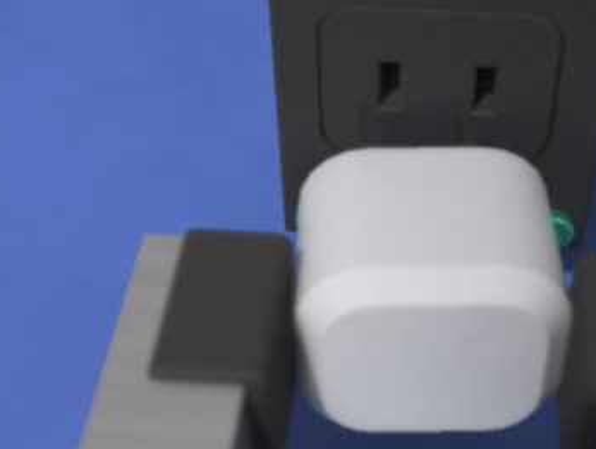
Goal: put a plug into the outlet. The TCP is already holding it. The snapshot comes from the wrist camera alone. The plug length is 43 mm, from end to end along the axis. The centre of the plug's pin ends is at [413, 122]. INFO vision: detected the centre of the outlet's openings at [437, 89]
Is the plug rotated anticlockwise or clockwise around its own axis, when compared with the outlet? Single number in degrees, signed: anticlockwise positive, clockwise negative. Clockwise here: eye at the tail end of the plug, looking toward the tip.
0.0
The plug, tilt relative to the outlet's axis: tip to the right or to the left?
left
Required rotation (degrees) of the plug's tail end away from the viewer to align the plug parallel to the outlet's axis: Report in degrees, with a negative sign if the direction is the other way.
4.4
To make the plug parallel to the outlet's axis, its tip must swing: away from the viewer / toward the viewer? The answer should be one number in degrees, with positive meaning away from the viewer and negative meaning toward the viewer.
-4.4
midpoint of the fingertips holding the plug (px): [430, 306]
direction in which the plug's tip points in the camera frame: [-0.02, -0.66, 0.75]
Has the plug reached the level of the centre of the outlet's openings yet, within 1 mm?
no
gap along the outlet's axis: 7.0 mm
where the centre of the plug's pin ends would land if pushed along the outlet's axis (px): [415, 89]
